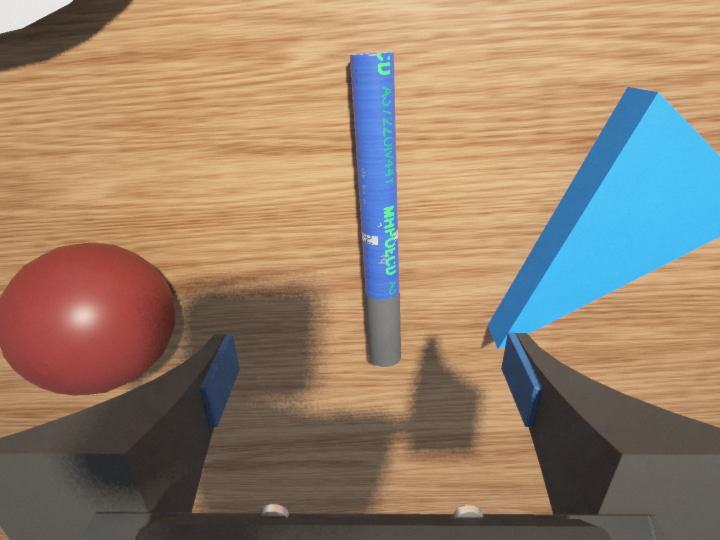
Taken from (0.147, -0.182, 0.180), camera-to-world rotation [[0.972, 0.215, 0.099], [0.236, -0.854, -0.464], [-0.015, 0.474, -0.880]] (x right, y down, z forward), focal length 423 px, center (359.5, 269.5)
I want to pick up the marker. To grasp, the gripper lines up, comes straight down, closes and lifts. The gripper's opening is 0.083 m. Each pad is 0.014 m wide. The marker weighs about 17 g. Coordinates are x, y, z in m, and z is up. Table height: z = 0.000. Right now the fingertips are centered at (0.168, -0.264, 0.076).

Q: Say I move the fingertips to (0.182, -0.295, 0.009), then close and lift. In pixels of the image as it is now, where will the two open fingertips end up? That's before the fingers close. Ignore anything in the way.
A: (296, 316) and (466, 315)

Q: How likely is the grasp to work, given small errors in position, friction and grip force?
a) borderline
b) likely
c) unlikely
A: a
